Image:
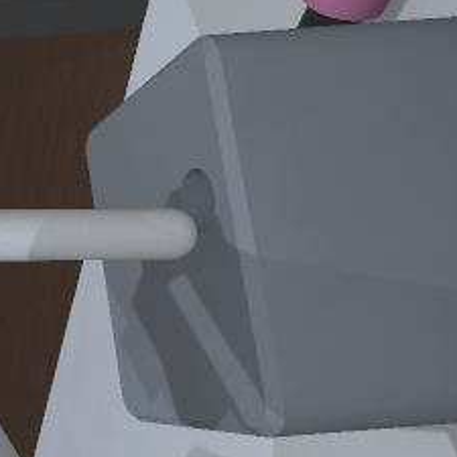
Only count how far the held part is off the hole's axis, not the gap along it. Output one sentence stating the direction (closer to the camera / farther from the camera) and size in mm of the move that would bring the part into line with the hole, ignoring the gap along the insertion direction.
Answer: Move it 4.5 mm farther from the camera.
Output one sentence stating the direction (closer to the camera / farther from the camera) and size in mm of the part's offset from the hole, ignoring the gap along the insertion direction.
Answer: The part is 4.5 mm closer to the camera.
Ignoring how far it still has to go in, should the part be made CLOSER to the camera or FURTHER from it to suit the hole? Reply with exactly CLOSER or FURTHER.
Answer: FURTHER
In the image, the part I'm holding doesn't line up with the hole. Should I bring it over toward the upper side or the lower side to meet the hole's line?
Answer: upper
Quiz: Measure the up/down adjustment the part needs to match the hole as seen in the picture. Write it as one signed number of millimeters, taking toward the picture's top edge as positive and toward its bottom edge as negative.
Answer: +5.3 mm
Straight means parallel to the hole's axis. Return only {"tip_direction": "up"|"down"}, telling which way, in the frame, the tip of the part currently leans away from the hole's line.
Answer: {"tip_direction": "down"}
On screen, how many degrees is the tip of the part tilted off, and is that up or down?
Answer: 4°, down
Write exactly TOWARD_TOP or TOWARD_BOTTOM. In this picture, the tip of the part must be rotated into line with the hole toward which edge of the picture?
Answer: TOWARD_TOP
